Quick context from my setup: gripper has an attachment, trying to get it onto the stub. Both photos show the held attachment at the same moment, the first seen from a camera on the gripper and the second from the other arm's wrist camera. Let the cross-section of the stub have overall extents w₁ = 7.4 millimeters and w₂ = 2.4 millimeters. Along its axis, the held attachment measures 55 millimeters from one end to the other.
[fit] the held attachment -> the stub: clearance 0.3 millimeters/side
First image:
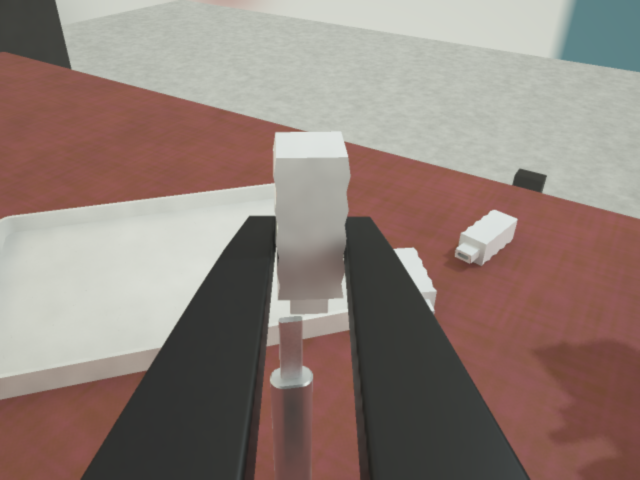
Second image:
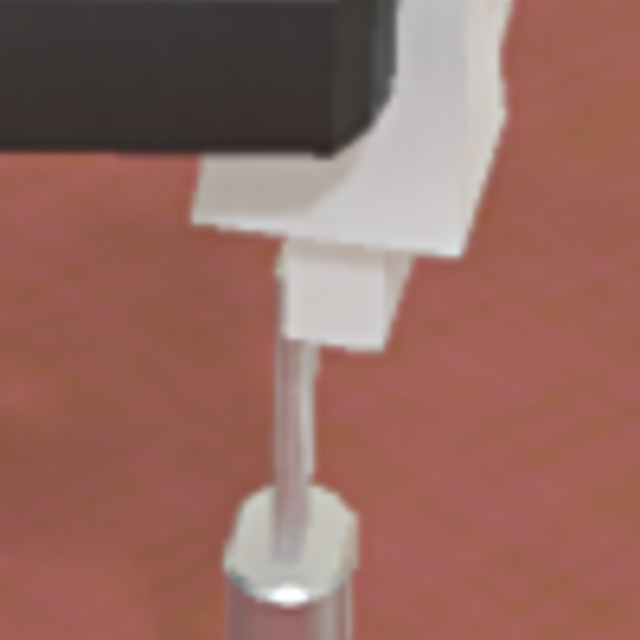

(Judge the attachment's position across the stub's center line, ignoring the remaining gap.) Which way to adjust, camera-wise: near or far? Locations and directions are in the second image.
Far.
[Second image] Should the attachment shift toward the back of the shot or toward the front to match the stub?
Toward the back
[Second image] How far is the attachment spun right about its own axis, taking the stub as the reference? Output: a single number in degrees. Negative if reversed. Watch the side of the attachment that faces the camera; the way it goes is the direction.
-5
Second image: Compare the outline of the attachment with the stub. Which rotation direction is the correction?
Counterclockwise
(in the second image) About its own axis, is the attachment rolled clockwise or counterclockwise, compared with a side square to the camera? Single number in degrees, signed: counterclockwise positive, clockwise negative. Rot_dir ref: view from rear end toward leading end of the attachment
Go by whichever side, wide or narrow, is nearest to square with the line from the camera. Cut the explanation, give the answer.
-10
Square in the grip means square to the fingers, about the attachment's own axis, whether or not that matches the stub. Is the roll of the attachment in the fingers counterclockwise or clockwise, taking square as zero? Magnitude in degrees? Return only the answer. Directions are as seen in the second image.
counterclockwise, 4°
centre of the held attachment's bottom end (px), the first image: [308, 307]
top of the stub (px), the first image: [290, 319]
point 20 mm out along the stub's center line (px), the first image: [289, 266]
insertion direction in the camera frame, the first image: [-0.02, 0.83, 0.56]
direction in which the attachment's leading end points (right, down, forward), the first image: [-0.02, 0.83, 0.56]
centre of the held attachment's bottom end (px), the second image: [348, 301]
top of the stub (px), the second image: [298, 253]
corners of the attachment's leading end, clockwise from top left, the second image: [317, 251], [412, 264], [381, 354], [281, 340]
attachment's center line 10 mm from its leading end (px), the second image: [353, 173]
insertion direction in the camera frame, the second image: [-0.01, 0.84, 0.54]
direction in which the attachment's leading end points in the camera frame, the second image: [-0.01, 0.84, 0.54]
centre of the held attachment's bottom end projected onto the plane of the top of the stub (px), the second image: [348, 305]
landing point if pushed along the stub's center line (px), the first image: [308, 308]
